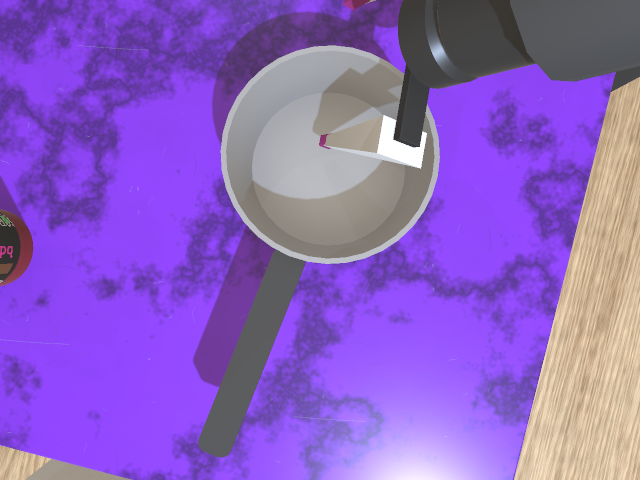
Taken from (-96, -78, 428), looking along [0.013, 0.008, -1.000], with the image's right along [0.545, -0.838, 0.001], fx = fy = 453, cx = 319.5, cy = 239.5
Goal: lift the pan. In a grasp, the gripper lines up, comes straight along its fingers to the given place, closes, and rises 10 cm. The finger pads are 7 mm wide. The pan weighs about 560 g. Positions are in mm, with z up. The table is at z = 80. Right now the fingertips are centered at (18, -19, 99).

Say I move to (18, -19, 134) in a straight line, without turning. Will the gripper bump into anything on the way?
No.
